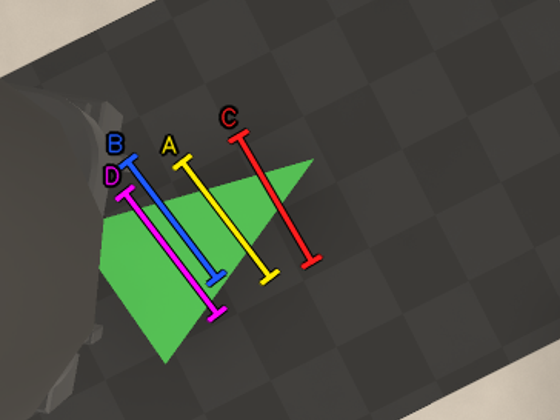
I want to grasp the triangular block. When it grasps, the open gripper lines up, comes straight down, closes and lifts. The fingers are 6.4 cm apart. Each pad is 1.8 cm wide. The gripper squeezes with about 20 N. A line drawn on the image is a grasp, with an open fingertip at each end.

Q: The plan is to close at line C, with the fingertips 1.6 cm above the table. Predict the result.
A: It's held firmly, and lifts cleanly.
